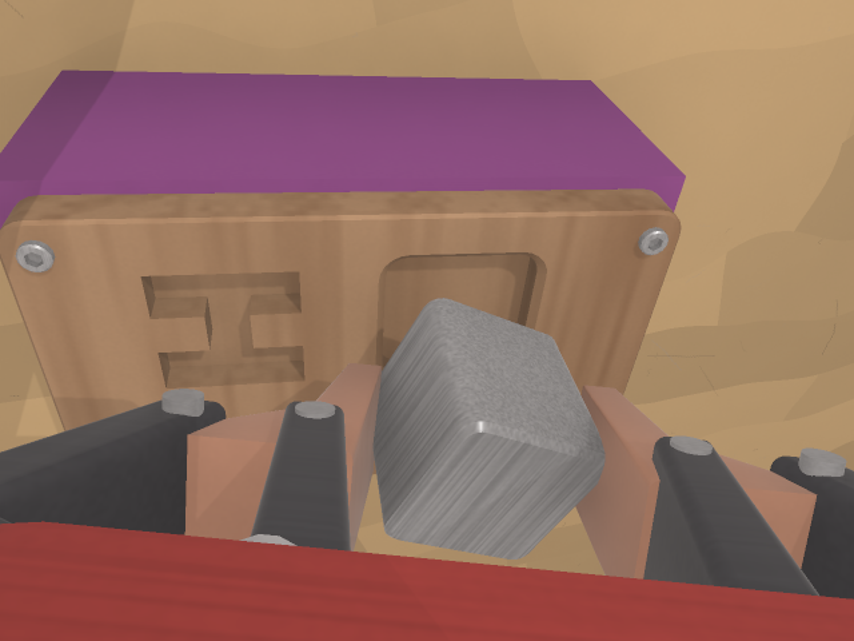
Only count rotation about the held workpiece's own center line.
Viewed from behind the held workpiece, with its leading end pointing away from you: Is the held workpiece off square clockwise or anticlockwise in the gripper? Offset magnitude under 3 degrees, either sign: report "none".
Clockwise
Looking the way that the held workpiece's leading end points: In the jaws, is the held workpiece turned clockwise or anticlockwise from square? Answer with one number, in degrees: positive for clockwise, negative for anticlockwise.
25
